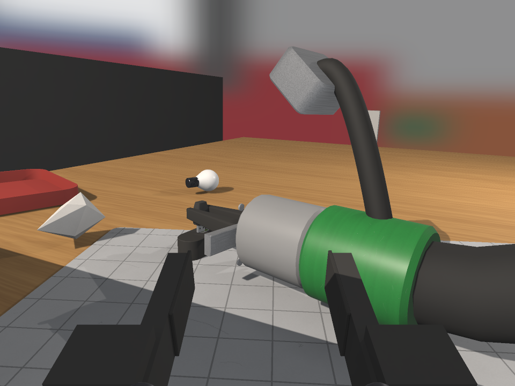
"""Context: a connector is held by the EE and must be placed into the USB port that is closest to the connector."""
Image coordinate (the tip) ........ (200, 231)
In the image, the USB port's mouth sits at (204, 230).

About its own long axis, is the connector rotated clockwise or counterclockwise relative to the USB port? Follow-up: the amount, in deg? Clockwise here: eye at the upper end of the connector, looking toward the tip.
Can't tell exactly from this view: somewhere between 46 degrees clockwise and 1 degree counterclockwise. I'd look again from closer, or from another side.

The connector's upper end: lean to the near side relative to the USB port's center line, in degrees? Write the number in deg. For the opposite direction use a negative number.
-1

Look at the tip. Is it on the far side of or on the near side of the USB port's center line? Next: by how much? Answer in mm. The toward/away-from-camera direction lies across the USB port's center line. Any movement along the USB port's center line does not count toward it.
Hard to tell from this view: probably between 4.0 mm to the near side and 7.0 mm to the far side. A closer look or another angle would help.

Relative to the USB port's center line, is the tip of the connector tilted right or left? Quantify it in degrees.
Left, 1 degree

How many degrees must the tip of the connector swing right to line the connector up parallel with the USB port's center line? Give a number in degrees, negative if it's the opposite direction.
1

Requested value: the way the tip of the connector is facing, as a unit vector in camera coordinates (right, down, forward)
[-0.04, 0.97, 0.23]

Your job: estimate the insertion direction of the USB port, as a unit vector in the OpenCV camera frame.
[-0.03, 0.97, 0.25]

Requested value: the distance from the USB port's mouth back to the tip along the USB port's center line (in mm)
0.2 mm

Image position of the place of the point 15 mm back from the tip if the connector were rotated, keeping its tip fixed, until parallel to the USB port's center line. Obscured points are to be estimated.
(200, 214)

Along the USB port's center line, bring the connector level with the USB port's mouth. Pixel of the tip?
(200, 231)

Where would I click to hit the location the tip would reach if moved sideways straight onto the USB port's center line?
(204, 230)
